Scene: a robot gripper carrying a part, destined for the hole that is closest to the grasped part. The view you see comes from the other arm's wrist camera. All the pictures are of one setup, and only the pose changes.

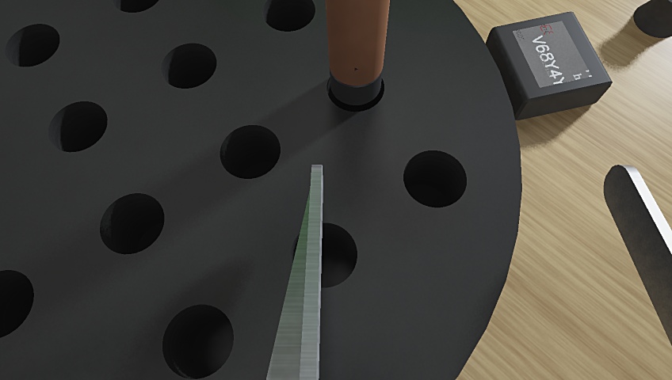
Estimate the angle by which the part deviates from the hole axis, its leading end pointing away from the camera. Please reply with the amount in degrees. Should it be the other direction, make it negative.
0

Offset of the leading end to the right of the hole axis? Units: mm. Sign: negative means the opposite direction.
0.0
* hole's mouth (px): (355, 87)
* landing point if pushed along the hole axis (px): (355, 87)

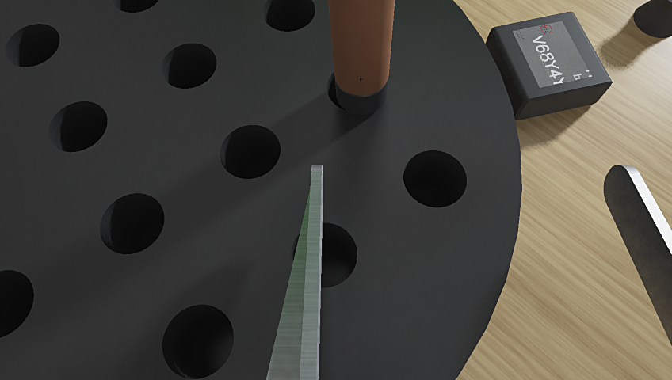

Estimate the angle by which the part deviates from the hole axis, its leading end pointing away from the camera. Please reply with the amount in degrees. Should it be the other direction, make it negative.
0

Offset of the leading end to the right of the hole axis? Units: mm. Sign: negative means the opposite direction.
+2.3
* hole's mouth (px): (355, 87)
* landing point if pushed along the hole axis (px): (361, 95)
